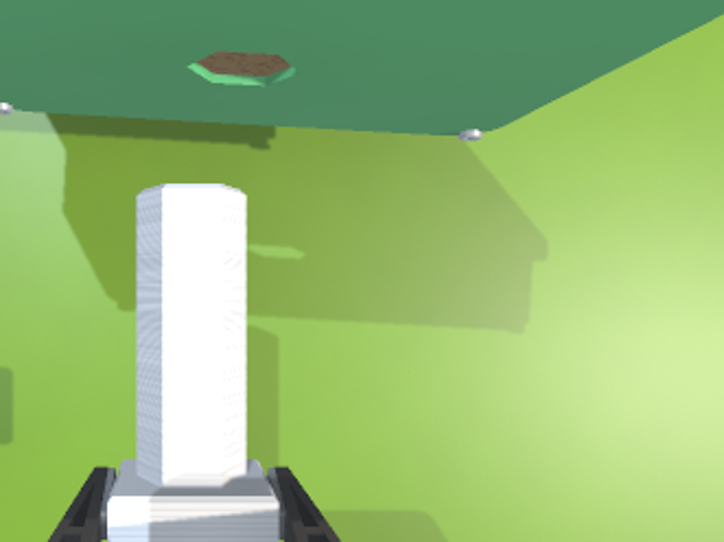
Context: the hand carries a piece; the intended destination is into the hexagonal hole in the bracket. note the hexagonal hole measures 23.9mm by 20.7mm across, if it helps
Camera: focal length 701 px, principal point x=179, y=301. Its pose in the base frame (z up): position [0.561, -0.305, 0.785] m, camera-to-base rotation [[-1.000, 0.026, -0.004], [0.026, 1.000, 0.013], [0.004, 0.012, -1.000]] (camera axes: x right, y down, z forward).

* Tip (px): x=191, y=189
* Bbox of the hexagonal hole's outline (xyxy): [190, 51, 297, 85]
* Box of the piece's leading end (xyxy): [146, 183, 237, 195]
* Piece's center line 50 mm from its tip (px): x=191, y=432
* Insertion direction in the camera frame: [0.06, -1.00, -0.01]
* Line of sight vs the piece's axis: 81°
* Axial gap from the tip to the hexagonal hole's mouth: 26 mm
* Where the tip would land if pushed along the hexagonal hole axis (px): x=198, y=61

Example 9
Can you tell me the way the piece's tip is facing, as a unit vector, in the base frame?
[-0.03, -1.00, -0.01]

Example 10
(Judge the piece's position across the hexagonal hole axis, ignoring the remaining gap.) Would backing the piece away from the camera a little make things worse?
No

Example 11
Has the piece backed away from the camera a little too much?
No

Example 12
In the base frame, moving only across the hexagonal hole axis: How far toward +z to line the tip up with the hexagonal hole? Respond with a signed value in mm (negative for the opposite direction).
-4

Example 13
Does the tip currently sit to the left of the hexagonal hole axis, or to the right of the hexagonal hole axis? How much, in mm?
Left, 9 mm

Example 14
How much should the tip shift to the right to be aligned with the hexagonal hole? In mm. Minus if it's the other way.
9

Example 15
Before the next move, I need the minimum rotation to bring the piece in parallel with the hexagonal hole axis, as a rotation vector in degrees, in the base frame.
[0, 0, -3]

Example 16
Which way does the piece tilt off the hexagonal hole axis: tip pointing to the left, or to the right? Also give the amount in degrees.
Left, 3°
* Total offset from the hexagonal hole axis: 10 mm
